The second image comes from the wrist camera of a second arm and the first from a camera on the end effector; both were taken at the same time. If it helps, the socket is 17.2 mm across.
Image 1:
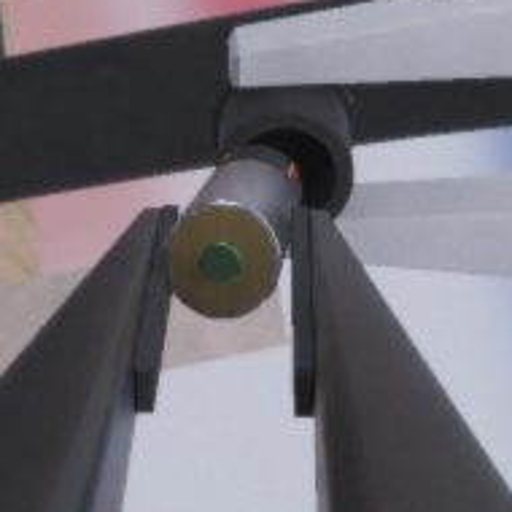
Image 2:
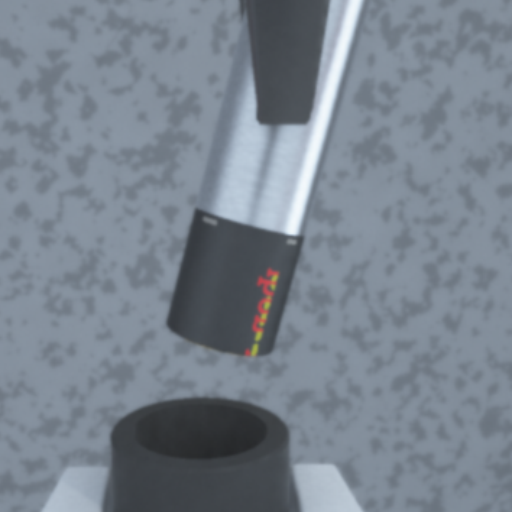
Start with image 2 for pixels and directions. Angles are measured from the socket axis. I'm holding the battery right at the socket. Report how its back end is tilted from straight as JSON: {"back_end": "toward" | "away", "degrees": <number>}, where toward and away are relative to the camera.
{"back_end": "away", "degrees": 4}
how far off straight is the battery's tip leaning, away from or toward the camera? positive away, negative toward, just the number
-4°
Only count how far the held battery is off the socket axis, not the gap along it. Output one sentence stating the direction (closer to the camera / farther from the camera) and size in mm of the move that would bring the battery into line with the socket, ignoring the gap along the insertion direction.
Move it 4 mm closer to the camera.
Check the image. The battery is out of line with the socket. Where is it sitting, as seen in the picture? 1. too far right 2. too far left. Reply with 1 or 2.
1
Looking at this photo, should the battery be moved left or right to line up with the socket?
It should be moved left.
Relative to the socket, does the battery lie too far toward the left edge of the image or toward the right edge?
It lies too far toward the right edge.
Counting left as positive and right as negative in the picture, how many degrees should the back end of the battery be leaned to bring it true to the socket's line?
15°
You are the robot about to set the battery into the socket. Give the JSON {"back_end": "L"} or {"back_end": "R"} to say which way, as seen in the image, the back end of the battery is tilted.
{"back_end": "R"}
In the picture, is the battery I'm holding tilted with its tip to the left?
Yes
